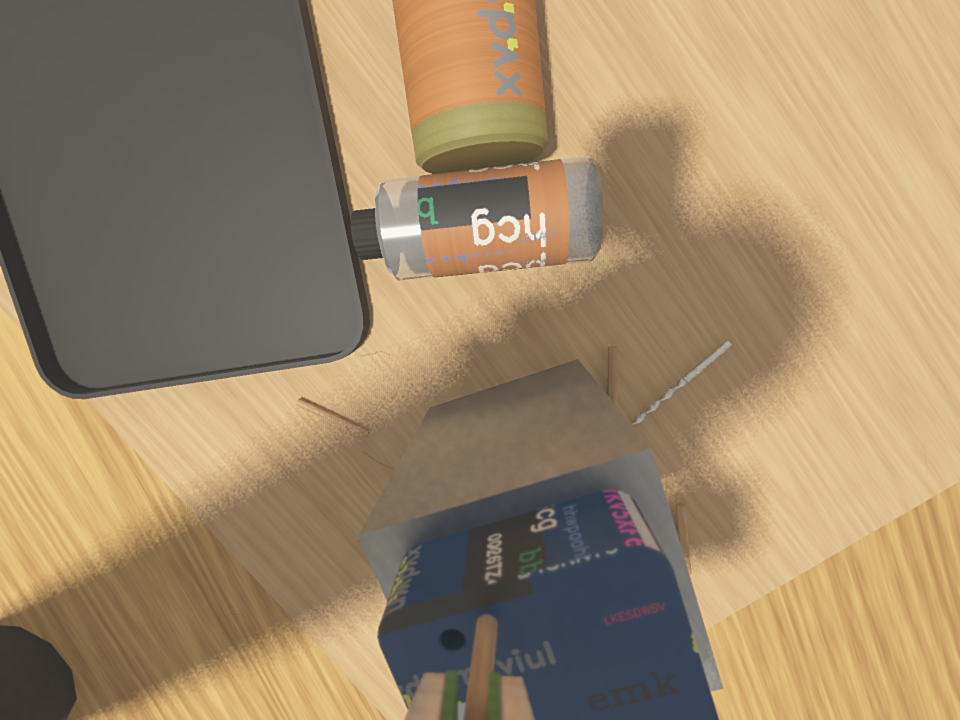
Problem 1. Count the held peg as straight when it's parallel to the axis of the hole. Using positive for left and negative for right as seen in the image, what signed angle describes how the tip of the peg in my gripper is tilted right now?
-3°

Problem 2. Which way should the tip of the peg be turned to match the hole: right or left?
Left

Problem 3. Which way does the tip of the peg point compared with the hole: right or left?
Right

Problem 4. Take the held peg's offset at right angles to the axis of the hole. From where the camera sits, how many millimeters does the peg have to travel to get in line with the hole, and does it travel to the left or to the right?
6.5 mm, to the left

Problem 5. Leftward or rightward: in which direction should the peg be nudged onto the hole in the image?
Leftward

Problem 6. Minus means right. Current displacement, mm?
-6.5 mm

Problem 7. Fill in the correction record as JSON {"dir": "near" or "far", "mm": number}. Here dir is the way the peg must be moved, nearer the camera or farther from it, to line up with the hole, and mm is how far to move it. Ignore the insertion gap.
{"dir": "far", "mm": 5.4}

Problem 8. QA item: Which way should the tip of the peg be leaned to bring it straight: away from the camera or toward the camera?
The tip should be leaned 2° away from the camera.
